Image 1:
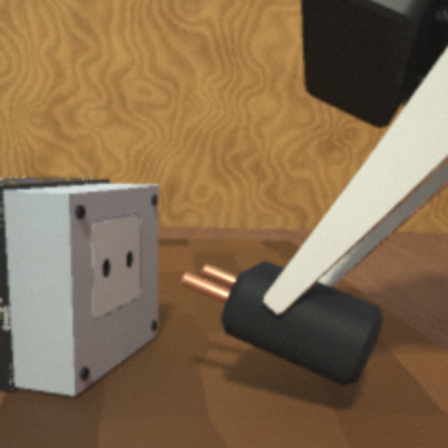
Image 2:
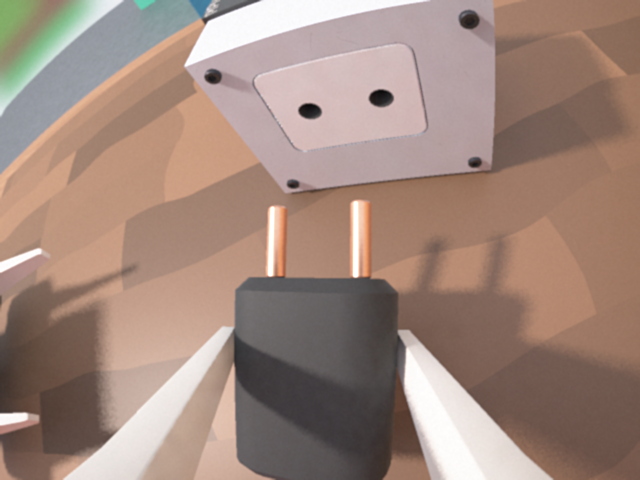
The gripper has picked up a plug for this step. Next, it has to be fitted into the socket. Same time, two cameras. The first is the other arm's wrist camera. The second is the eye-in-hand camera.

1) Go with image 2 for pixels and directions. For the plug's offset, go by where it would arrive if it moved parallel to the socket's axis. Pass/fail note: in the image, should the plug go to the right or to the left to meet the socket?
To the right
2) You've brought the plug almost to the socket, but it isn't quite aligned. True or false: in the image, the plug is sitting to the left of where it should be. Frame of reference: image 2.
True
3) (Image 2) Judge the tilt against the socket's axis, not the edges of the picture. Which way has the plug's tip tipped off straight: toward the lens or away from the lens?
Toward the lens, by 17°.
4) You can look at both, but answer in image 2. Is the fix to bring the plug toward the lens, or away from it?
Toward the lens, 2.2 mm.
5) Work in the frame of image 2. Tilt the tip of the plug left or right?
Right
